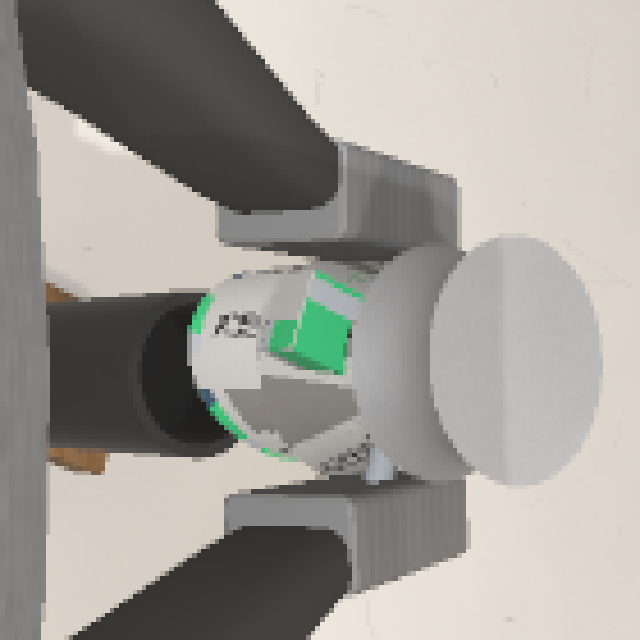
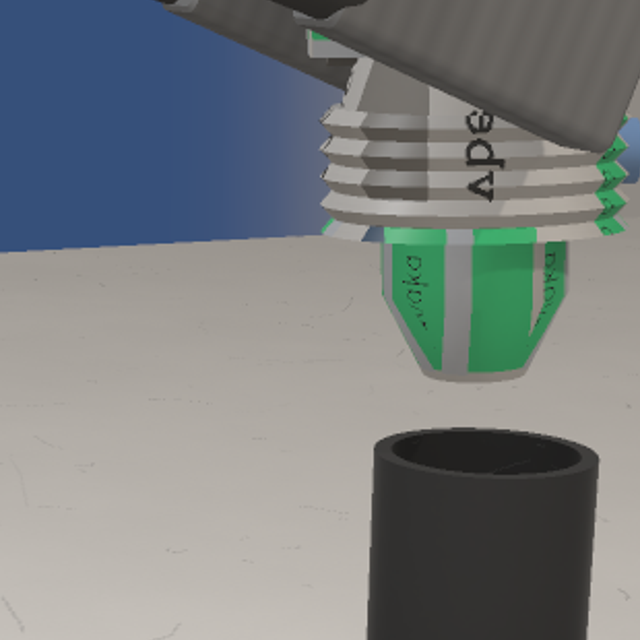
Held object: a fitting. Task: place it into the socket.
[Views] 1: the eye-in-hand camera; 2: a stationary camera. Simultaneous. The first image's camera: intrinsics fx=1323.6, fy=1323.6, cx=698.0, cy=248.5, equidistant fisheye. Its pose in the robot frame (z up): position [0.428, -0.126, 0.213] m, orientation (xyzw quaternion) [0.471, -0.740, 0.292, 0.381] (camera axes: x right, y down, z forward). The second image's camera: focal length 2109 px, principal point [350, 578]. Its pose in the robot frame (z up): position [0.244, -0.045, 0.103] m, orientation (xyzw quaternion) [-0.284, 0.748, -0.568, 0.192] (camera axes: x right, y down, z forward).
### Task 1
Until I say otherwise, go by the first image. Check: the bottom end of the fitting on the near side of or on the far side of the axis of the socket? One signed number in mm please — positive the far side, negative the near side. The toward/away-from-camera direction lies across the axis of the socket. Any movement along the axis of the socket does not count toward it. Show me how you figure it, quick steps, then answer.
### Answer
The first image: leading end at [225, 368], socket at [198, 373]
The second image: leading end at [474, 372], socket at [486, 451]
Let g be the gap along the axis, d the offset away from the first image's camera, and s the offset downward in the first image
s ≈ -0.7 mm
In the first image it looks 3.8 mm out along the axis: 0.58 g + 0.81 d = 3.8
In the second image it looks 8.6 mm out along the axis: 0.98 g + 0.1 d - 0.19 s = 8.6
Solving: g = 8.8 mm, d = -1.6 mm
Final answer: -1.6

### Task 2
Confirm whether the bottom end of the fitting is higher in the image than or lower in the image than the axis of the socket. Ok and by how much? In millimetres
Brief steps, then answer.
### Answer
Leading end at [225, 368], socket at [198, 373]
Gap along the axis ≈ 8.8 mm
Pushed straight in, it lands at [189, 369]
Its miss has a component of 4.6 px toward the top of the picture
Scale that way ≈ 6.87 px/mm
Offset = 4.6 / 6.87 = 0.7 mm
Final answer: Higher, 0.7 mm

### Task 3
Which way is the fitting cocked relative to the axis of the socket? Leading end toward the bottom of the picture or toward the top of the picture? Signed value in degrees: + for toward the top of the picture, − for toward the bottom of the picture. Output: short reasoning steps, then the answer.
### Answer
Leading end at [225, 368]
50 mm back along its center line: [470, 362]
If it were straight, that would be at [485, 363]
The difference has a component of 2.1 px toward the top of the picture
At about 8.77 px/mm, that's 2.1 / 8.77 = 0.2 mm
Its rear end leans asin(0.2 / 50) = 0° that way
Final answer: 0

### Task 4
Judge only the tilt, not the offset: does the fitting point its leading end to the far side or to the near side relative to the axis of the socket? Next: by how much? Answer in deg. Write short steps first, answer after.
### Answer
If it were straight, the fitting would be seen about 37° from end-on
It's seen about 34° from end-on
Its rear end leans 37 - 34 = 3° to the near side, so its leading end points to the far side
Final answer: Far side, 3°
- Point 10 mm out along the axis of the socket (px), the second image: [491, 362]
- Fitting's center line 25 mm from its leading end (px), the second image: [475, 138]
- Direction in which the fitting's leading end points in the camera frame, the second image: [0.01, 0.95, 0.30]
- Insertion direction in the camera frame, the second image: [-0.04, 0.96, 0.28]
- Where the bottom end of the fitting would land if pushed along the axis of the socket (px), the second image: [470, 451]
